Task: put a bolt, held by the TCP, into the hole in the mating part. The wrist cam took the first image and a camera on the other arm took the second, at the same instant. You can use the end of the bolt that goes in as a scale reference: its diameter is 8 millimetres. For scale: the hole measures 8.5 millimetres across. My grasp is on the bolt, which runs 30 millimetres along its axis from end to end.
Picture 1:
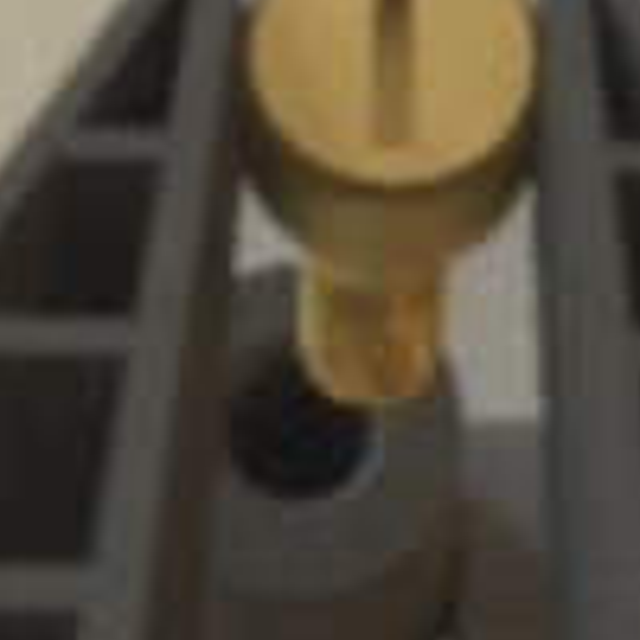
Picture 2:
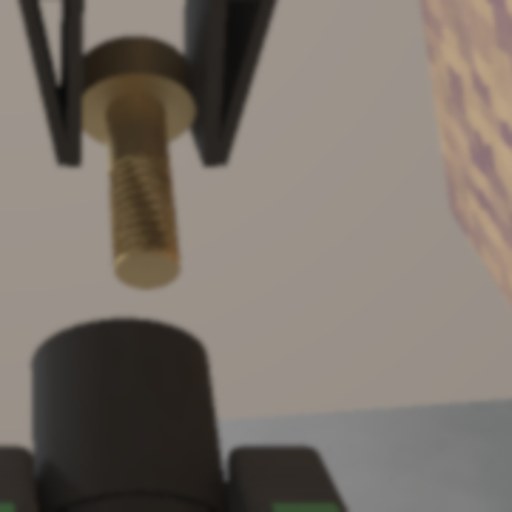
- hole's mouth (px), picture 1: (299, 421)
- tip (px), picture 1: (370, 338)
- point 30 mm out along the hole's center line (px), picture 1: (293, 177)
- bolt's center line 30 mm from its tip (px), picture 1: (392, 51)
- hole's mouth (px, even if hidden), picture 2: (119, 363)
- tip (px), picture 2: (147, 271)
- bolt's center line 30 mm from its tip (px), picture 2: (132, 71)
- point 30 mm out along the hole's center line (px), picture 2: (101, 133)
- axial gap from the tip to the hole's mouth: 10.9 mm
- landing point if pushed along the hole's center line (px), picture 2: (156, 364)
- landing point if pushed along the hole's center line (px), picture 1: (369, 420)
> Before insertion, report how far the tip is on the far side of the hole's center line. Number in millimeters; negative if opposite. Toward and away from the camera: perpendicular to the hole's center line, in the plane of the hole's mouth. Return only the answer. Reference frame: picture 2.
0.6
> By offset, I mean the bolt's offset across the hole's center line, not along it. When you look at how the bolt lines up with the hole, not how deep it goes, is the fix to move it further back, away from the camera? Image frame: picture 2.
No
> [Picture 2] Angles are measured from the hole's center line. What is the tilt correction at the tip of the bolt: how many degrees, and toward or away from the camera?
2° away from the camera
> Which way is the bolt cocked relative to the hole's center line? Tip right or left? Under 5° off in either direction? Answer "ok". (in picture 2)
ok
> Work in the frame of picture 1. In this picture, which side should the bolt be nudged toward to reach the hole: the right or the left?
It should be nudged toward the left.
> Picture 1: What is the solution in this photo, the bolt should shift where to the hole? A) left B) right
A
